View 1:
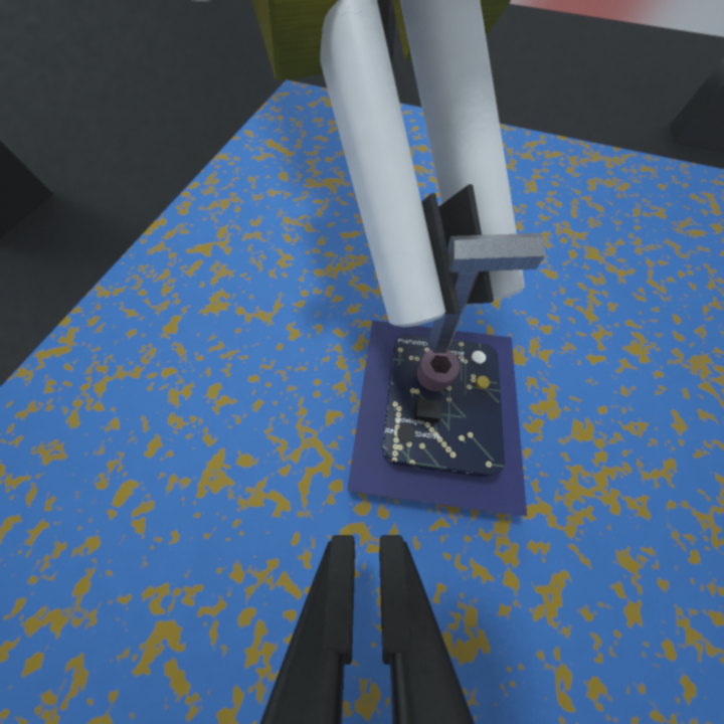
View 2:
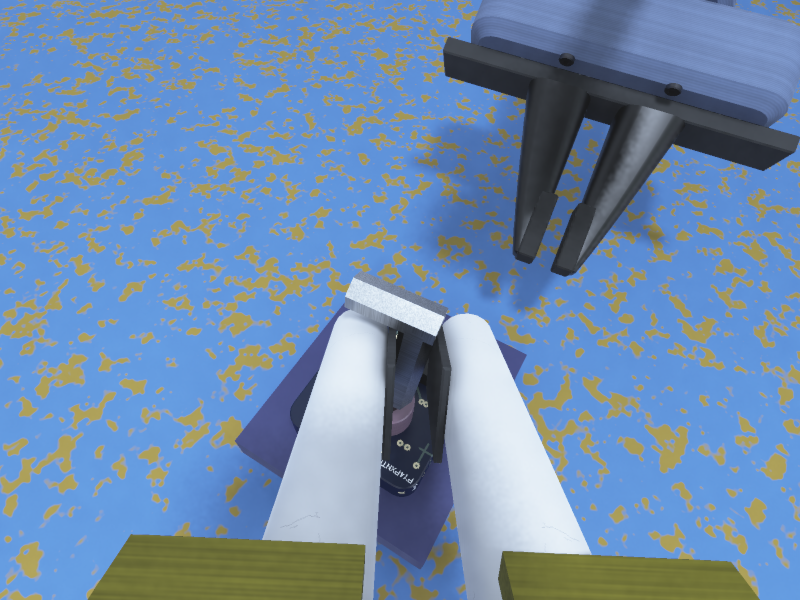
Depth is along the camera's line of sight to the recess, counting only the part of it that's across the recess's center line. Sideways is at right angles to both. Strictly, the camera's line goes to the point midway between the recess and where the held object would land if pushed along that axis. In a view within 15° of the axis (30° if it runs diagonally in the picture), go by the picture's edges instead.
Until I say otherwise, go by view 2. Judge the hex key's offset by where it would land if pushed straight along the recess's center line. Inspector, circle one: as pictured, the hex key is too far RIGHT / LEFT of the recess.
Right

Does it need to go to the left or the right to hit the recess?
left

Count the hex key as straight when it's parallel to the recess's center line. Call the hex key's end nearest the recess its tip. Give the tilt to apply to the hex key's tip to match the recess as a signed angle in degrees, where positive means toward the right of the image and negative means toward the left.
+4°

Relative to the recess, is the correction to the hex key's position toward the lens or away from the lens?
Away from the lens

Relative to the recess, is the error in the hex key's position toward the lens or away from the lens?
Toward the lens

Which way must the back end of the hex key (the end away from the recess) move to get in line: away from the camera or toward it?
Away from the camera

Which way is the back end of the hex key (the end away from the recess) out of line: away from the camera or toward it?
Toward it

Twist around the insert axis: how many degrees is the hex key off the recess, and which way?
7°, counterclockwise

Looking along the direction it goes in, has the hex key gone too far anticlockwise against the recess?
Yes

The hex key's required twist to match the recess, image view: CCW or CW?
CW
